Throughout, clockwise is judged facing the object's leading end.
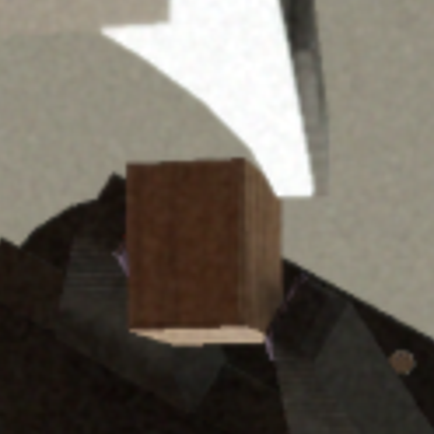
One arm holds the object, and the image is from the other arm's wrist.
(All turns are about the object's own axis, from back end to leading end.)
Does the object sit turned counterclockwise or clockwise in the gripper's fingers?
counterclockwise
